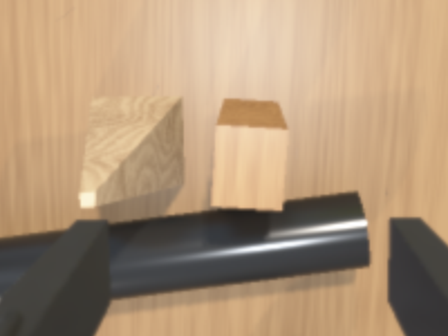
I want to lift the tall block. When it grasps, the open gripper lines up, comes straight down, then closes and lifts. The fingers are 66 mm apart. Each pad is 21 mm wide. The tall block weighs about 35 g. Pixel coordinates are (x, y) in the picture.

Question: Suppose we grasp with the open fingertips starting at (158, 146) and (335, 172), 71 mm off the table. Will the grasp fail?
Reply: No.
